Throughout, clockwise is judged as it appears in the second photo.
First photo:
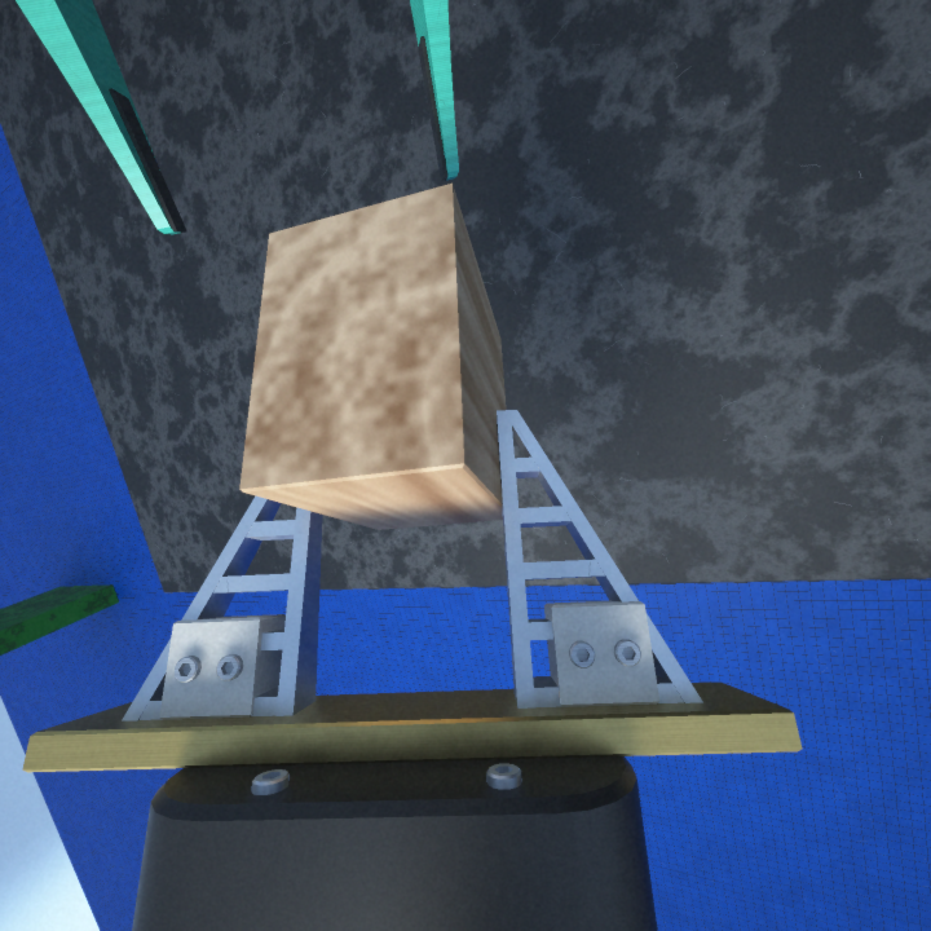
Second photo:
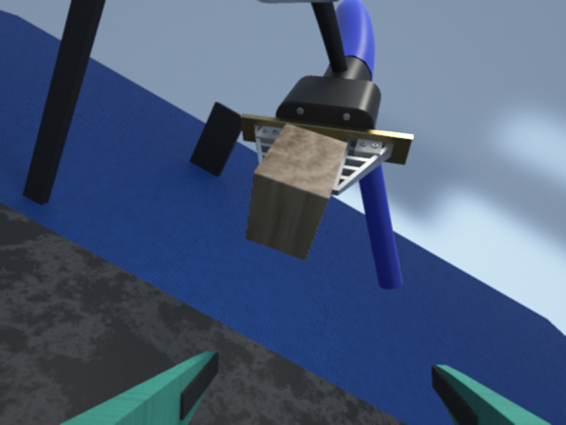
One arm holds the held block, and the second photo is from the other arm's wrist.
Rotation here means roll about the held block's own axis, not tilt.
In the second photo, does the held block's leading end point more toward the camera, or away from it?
toward
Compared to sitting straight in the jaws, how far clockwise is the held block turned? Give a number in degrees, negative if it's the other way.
11
